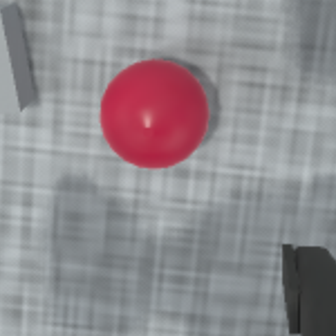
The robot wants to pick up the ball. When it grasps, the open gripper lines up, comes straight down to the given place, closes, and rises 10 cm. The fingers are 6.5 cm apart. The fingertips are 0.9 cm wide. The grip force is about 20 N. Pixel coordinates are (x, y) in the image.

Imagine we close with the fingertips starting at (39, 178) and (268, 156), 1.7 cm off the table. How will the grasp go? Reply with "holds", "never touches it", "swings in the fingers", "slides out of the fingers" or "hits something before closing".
slides out of the fingers
